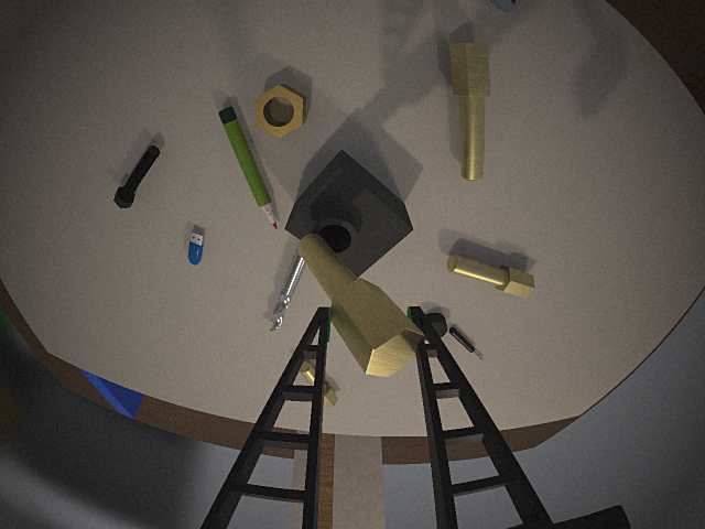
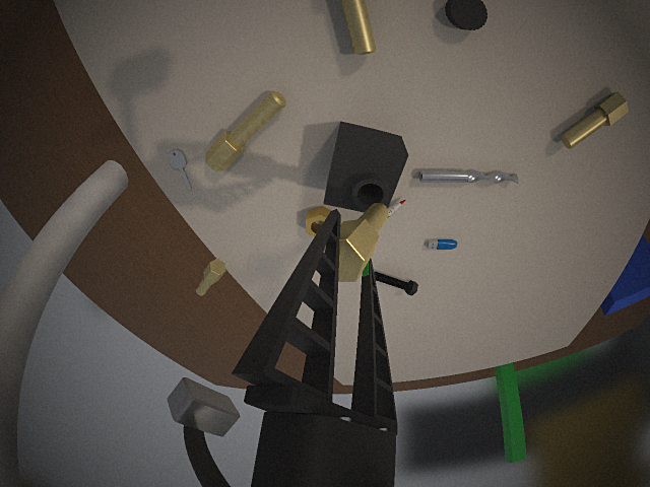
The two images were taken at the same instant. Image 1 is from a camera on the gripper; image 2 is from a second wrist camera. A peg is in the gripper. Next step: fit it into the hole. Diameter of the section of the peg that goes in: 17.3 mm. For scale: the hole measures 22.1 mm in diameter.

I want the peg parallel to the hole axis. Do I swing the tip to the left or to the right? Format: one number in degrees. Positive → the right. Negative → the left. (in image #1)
+24.9
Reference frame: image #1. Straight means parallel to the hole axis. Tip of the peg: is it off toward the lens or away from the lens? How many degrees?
Away from the lens, 10.2°
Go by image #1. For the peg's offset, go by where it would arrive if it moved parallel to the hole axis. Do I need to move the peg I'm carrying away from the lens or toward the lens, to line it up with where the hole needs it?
I need to move it toward the lens.
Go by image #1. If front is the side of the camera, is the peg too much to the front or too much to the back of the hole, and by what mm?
Too much to the back, 3.1 mm.
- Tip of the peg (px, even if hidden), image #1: (309, 244)
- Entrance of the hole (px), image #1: (334, 239)
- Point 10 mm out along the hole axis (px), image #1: (333, 248)
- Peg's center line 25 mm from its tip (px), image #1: (324, 263)
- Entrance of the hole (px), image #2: (370, 194)
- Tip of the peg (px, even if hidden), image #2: (378, 212)
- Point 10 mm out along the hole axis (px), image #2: (371, 201)
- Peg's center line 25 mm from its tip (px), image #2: (372, 220)
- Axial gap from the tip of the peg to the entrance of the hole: 6.0 mm
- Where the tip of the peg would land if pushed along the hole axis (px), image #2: (378, 207)
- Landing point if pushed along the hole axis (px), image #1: (310, 239)
